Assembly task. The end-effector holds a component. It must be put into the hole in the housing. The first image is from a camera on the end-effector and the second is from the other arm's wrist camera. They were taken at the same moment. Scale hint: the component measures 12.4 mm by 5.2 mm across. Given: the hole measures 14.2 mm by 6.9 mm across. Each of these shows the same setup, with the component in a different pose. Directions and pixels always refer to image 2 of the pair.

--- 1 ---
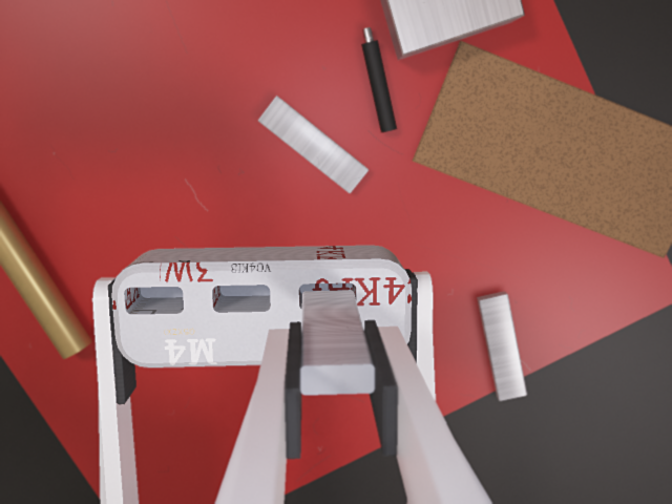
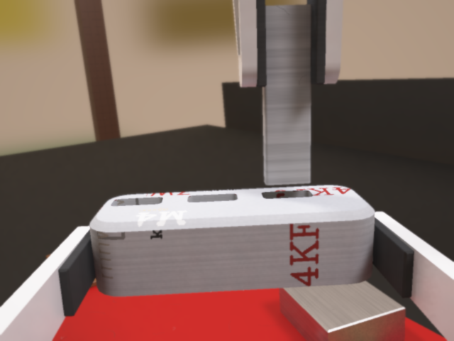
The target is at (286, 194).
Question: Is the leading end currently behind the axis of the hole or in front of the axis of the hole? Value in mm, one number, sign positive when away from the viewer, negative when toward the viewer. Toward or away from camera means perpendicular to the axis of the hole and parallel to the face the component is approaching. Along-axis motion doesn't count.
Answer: 0

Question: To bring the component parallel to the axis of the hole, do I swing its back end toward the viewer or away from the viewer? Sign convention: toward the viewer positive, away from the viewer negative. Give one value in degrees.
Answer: 0

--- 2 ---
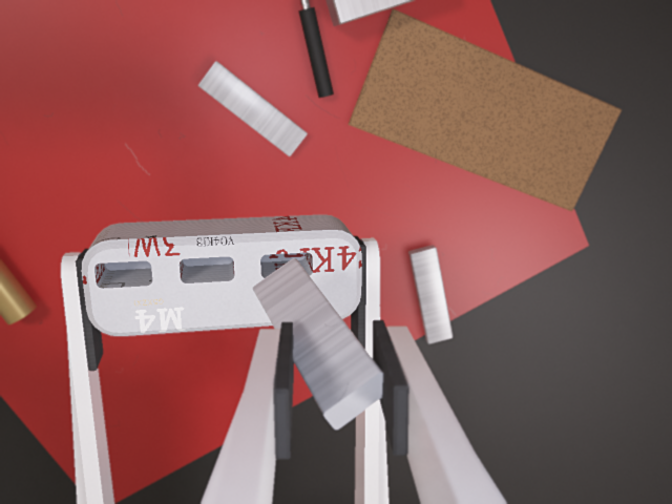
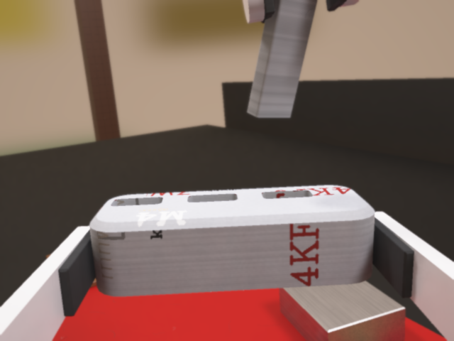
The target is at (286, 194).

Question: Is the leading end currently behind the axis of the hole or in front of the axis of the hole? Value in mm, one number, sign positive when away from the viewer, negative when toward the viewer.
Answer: +3

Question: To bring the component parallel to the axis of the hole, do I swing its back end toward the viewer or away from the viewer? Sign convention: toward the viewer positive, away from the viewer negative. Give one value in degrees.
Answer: -7

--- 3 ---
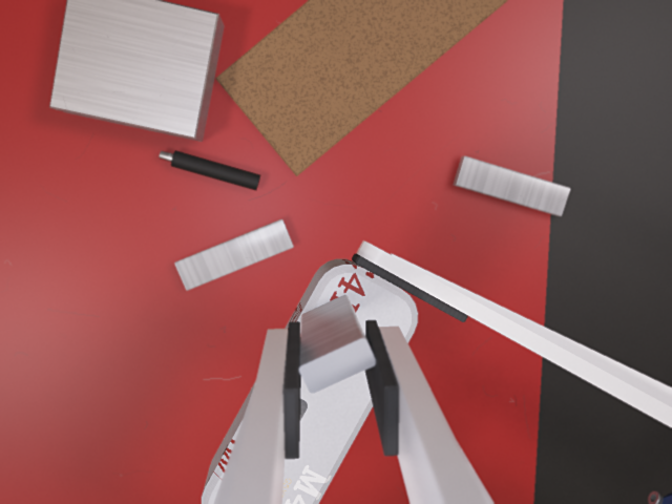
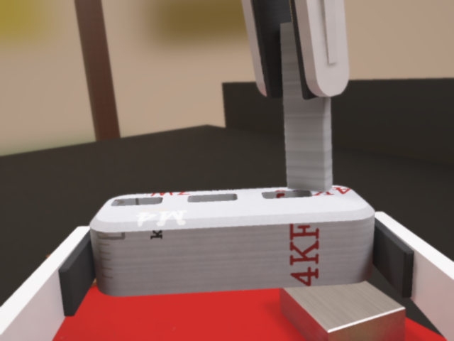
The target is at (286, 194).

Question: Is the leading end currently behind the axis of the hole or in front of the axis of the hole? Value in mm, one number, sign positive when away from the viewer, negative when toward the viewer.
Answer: +5

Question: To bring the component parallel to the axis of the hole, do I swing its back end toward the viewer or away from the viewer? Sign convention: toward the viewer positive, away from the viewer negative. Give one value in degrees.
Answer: +1

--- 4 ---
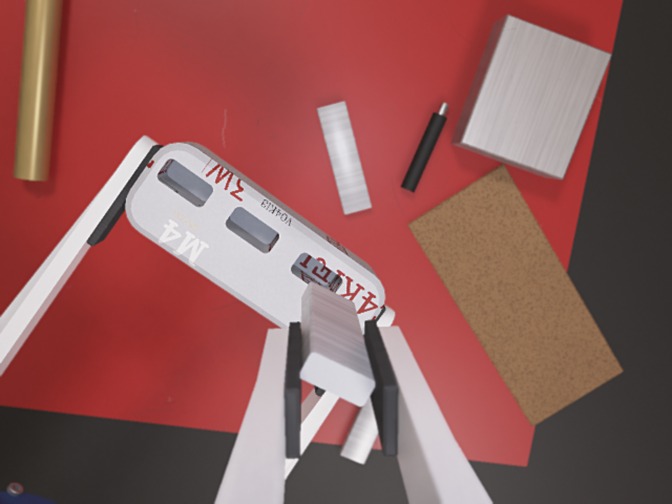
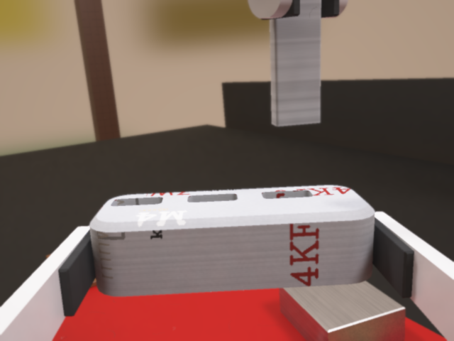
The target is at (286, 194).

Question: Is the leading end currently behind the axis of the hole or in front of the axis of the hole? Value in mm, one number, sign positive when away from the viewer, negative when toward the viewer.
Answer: 0

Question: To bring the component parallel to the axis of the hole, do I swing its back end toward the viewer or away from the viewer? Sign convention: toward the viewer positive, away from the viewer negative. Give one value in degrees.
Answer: -2
